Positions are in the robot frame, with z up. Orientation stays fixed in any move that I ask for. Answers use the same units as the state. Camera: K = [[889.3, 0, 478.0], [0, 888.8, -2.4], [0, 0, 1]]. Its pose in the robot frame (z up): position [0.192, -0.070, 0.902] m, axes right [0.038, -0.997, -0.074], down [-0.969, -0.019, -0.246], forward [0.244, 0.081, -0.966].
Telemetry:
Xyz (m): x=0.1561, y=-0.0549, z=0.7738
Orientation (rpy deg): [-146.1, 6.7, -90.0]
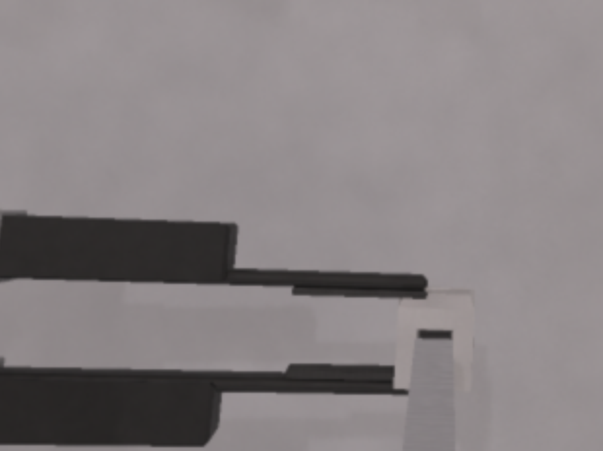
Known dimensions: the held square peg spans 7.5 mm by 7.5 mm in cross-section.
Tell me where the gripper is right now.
x=0.1561, y=-0.0549, z=0.7738
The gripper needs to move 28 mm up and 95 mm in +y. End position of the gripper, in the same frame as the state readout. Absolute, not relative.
x=0.1561, y=0.0401, z=0.8018
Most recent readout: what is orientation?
[-146.1, 6.7, -90.0]
